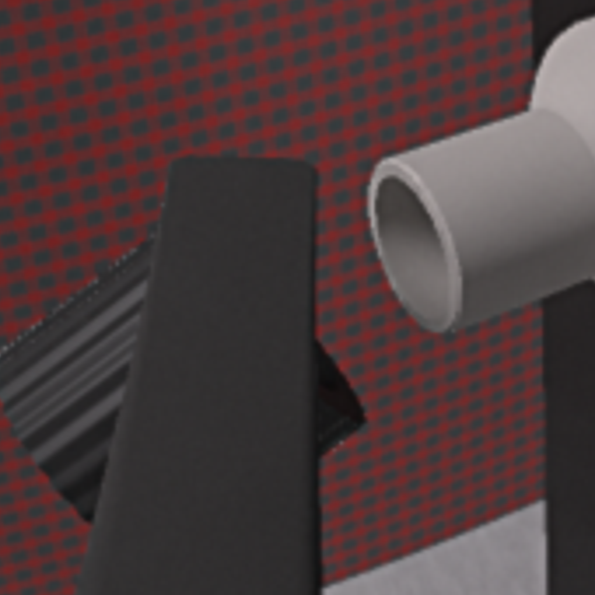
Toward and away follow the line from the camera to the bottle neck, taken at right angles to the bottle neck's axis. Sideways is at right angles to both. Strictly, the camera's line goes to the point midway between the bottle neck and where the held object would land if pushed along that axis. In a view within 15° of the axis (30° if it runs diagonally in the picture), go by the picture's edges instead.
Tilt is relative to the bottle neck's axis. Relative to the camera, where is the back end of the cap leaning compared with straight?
Away from the camera
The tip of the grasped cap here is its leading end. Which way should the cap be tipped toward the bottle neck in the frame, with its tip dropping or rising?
dropping
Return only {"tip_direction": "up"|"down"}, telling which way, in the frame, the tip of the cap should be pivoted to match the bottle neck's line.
{"tip_direction": "down"}
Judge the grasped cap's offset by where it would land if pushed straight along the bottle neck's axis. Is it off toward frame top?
No
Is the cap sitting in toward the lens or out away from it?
out
